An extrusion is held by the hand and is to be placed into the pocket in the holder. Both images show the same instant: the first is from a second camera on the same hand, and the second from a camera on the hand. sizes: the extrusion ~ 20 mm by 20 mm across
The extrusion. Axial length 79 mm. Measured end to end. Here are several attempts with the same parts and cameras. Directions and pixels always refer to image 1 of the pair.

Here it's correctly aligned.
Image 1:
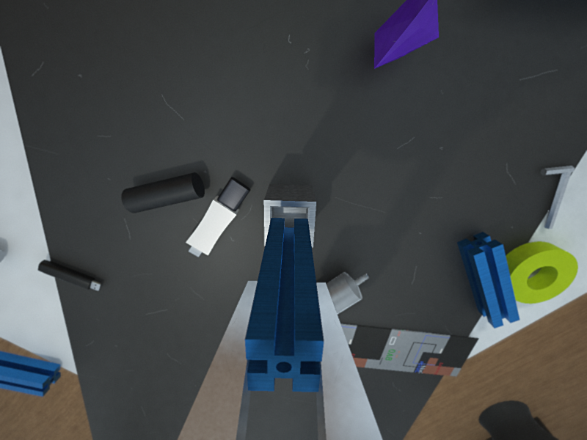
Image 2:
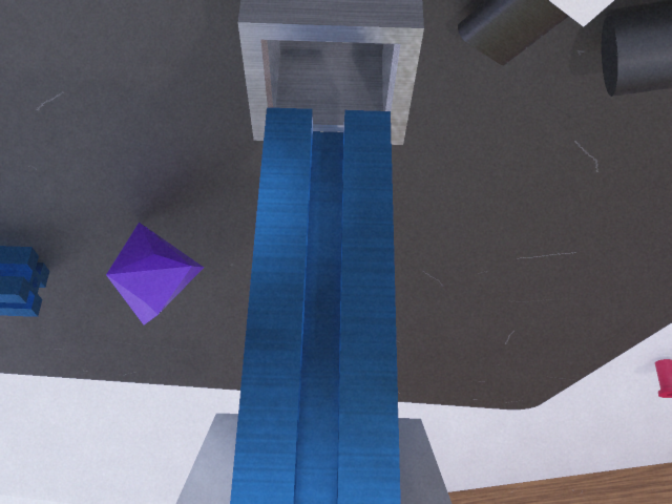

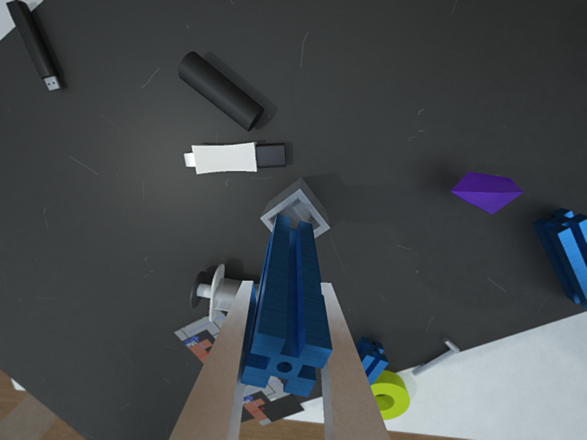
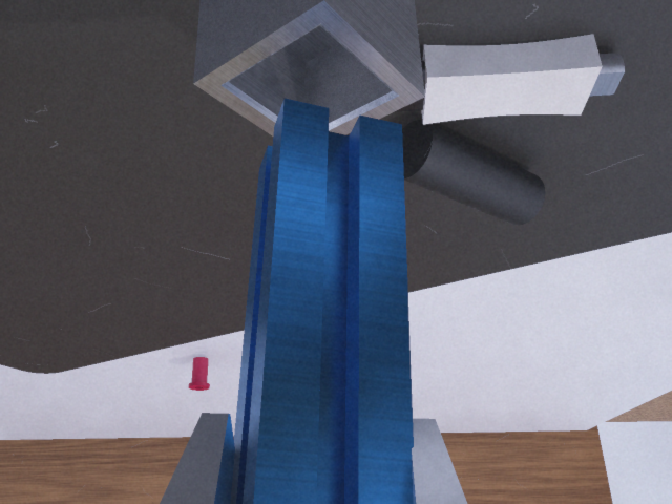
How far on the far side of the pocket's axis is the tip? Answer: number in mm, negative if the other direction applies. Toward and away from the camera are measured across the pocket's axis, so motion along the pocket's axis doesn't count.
2
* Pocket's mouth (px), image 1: (295, 223)
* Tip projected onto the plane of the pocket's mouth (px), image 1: (290, 225)
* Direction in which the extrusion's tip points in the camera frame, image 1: [0.00, -0.40, 0.92]

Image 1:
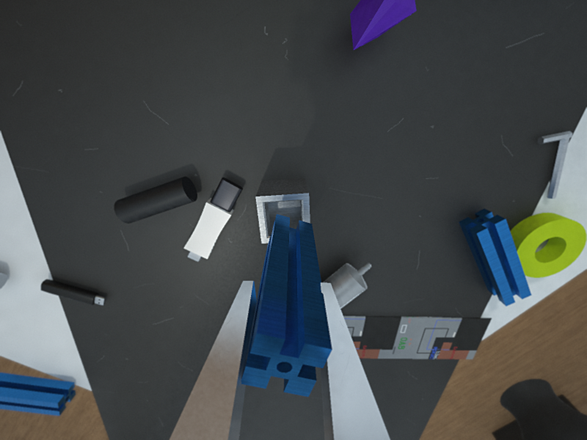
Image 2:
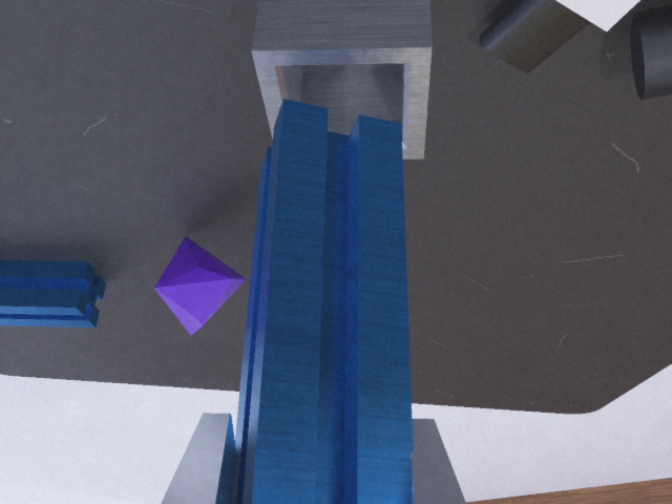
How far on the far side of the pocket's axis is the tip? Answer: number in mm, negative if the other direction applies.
4
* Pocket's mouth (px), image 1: (284, 219)
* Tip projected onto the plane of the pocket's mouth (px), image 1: (289, 225)
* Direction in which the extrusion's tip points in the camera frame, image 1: [0.00, -0.40, 0.92]

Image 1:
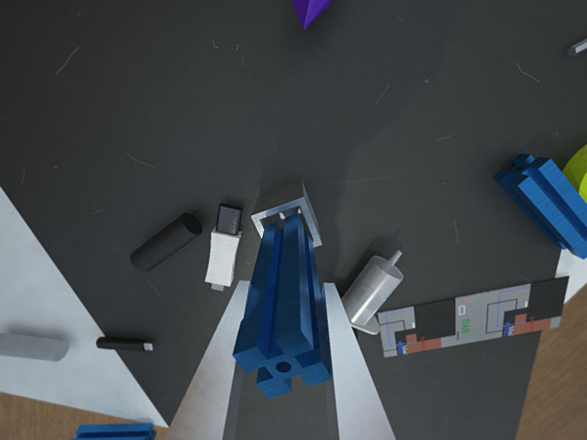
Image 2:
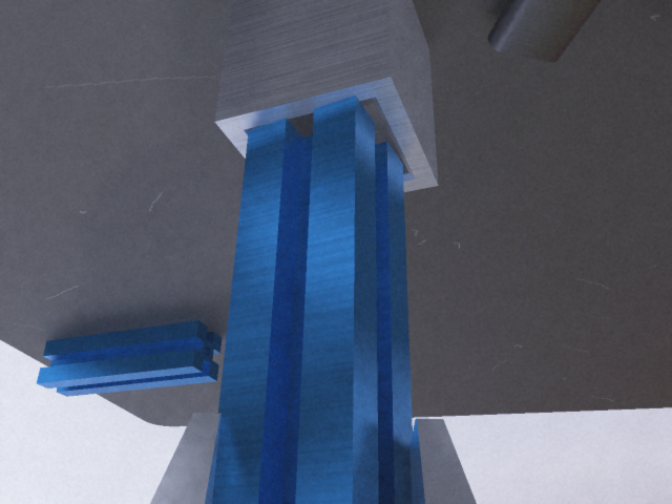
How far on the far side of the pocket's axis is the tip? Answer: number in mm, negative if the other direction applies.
2
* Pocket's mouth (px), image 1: (287, 230)
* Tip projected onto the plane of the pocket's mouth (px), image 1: (289, 234)
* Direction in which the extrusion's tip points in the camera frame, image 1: [0.00, -0.40, 0.92]

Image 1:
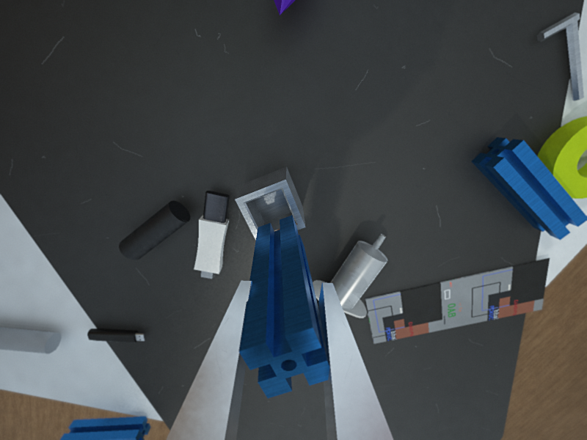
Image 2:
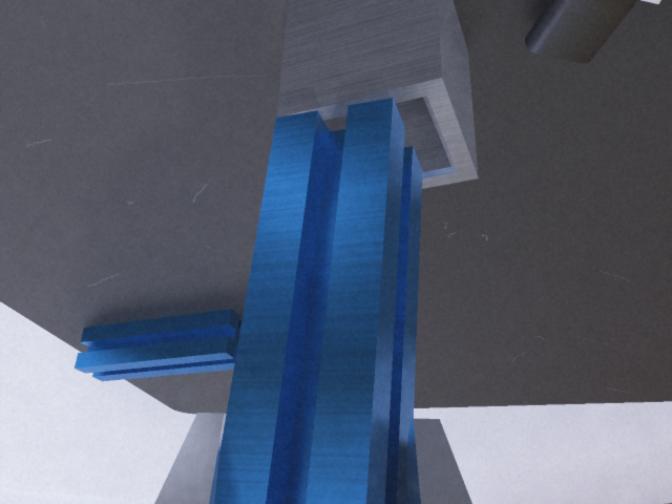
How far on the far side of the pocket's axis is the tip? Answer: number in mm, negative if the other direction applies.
10
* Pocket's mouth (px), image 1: (271, 213)
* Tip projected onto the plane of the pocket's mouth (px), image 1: (281, 230)
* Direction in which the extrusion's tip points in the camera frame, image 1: [-0.07, -0.37, 0.92]

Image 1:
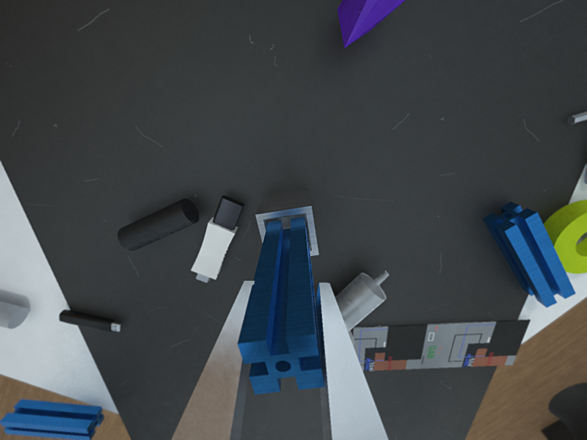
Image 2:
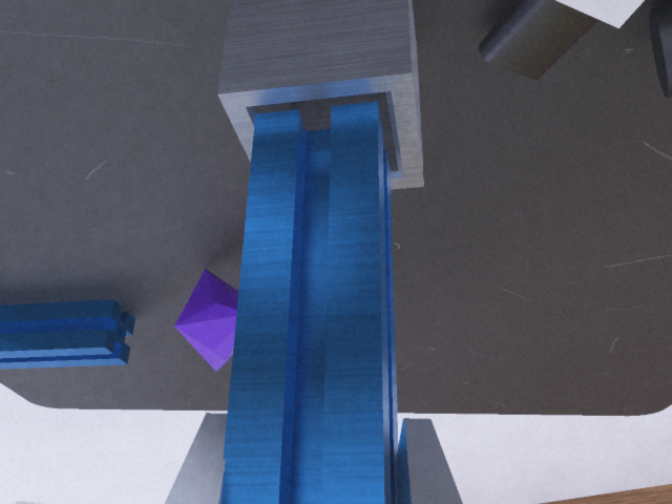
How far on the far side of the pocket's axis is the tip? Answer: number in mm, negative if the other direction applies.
0
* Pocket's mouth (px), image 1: (288, 235)
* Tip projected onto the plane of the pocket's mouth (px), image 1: (289, 235)
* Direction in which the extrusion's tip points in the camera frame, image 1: [0.01, -0.38, 0.92]
